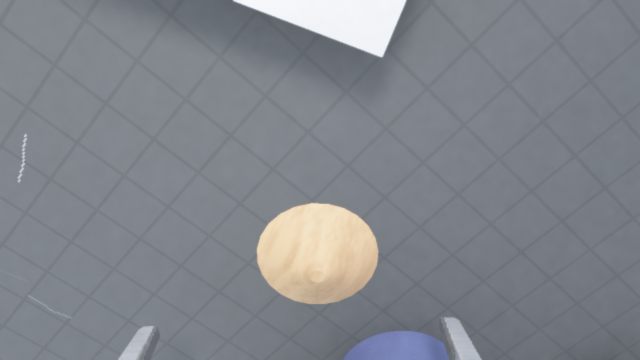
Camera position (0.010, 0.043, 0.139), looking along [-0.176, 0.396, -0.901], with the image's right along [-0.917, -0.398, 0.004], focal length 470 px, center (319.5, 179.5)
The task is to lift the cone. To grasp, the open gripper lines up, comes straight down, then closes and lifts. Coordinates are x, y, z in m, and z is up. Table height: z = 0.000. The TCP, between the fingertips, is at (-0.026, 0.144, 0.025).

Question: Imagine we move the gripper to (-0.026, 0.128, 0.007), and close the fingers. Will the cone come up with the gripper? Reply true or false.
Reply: false

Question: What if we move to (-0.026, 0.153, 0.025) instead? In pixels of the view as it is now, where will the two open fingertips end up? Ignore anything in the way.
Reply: (151, 351) and (424, 343)

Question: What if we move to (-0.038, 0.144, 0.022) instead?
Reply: (195, 336) and (467, 328)

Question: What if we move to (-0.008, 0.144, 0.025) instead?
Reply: (102, 312) and (387, 304)
